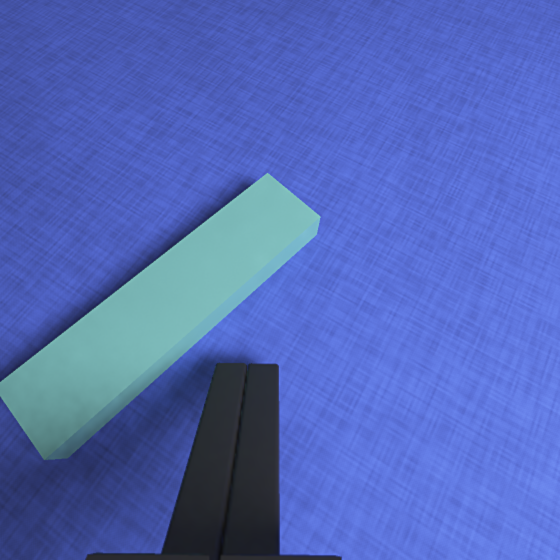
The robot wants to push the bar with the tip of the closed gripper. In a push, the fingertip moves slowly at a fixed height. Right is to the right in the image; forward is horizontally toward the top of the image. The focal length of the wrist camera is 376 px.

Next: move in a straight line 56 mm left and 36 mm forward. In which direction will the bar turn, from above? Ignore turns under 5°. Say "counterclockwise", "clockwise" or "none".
clockwise

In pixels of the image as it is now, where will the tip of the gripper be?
(115, 283)

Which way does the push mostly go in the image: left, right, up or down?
left

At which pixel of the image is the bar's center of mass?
(178, 299)
